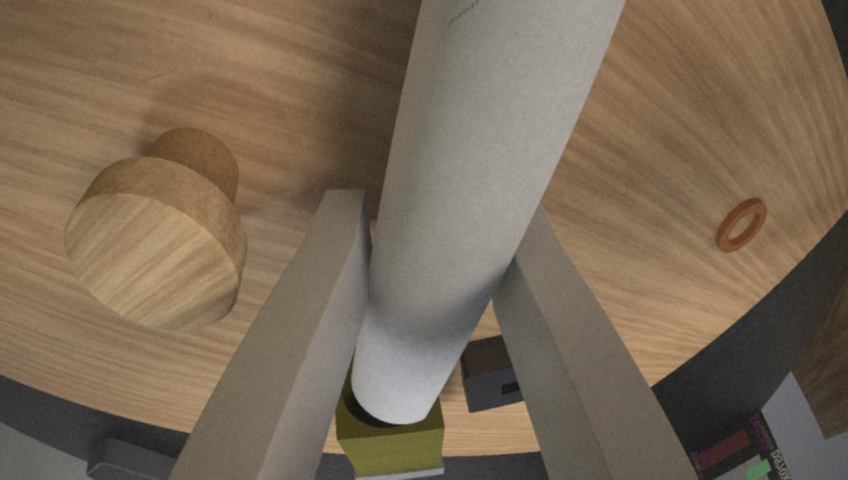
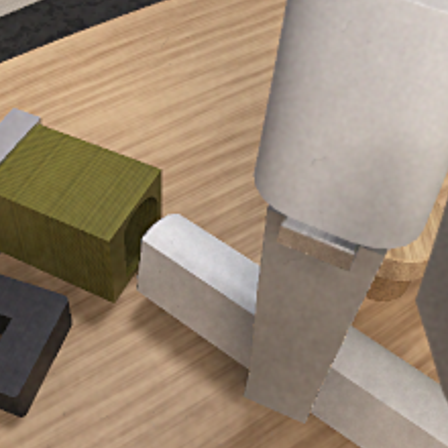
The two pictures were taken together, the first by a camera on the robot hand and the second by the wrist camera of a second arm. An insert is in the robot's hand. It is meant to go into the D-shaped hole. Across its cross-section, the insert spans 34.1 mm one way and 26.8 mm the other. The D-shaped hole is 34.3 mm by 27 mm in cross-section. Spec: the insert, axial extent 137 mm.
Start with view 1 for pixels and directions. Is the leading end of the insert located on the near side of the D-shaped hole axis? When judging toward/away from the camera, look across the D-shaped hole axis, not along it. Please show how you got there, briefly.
View 1: tip at x=397, y=382, D-shaped hole at x=385, y=387
View 2: tip at x=154, y=251, D-shaped hole at x=137, y=237
Let g be the gap along the axis, d the offset away from view 1's camera, and s the offset to the right in view 1
s ≈ 5.0 mm
In view 1 it looks 1.0 mm out along the axis: 0.43 g + 0.9 d - 0.03 s = 1.0
In view 2 it looks 7.8 mm out along the axis: 0.95 g + 0.27 d - 0.17 s = 7.8
Solving: g = 10.1 mm, d = -3.6 mm
Answer: Yes
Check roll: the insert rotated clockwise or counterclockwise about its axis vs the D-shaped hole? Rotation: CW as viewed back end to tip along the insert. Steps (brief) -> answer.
Across its tip, its midline runs from x=364, y=378 to x=431, y=385
Matched to the D-shaped hole, that would run from x=363, y=382 to x=430, y=381
So it's rolled about 8° clockwise
Answer: Clockwise
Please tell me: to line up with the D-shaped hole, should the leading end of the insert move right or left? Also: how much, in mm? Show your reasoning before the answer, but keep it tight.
Tip at x=397, y=382, D-shaped hole at x=385, y=387
Gap along the axis ≈ 10.1 mm
Pushed straight in, it lands at x=399, y=393
Its miss has a component of 13.0 px right
Scale that way ≈ 2.58 px/mm
Offset = 13.0 / 2.58 = 5.0 mm
Answer: Left, 5.0 mm
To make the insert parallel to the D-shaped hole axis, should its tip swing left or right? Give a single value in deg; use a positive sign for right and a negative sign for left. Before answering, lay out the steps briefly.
Tip at x=397, y=382
50 mm back along its center line: x=428, y=297
If it were straight, that would be at x=388, y=299
The difference has a component of 40.3 px right
At about 3.75 px/mm, that's 40.3 / 3.75 = 10.7 mm
Its back end leans asin(10.7 / 50) = 12° that way, so its tip points left
Answer: 12
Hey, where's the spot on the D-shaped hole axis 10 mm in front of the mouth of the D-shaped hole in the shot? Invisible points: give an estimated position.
x=383, y=376
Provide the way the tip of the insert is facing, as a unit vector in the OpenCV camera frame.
[-0.21, 0.72, 0.66]
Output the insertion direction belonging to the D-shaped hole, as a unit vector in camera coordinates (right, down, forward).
[0.00, 0.72, 0.70]
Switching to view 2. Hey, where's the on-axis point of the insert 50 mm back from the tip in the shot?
x=260, y=323
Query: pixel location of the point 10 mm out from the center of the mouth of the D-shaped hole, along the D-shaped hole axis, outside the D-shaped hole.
x=160, y=247
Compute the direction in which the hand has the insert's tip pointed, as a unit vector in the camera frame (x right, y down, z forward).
[-0.77, -0.52, 0.36]
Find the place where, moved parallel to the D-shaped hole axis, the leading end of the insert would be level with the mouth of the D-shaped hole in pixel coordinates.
x=131, y=241
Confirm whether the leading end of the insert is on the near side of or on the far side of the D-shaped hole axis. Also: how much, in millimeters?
Near side, 5.6 mm
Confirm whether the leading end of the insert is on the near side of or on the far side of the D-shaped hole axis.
Near side
